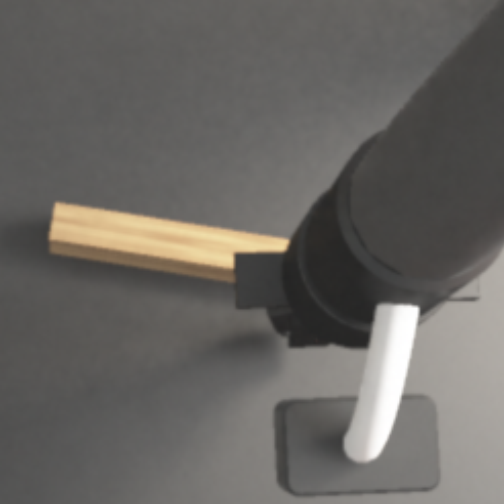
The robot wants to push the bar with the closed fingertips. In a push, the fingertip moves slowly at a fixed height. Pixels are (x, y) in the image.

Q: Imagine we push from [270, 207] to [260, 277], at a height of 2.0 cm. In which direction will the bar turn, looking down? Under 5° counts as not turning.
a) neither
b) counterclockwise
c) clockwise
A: c
